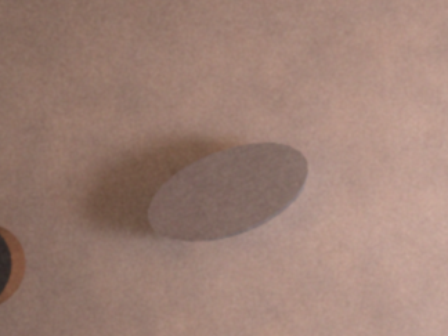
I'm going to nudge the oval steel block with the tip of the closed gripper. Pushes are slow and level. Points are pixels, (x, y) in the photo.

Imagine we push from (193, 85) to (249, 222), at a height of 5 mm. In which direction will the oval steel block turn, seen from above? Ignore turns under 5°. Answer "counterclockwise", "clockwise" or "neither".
clockwise
